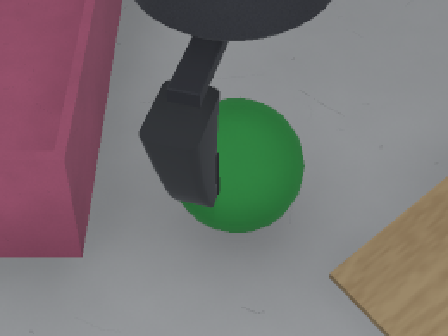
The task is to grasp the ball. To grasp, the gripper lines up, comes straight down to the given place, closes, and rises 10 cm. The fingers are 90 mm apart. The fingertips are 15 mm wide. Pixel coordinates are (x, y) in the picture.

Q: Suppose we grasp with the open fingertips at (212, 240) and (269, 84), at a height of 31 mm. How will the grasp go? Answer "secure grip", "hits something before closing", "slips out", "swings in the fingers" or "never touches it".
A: secure grip
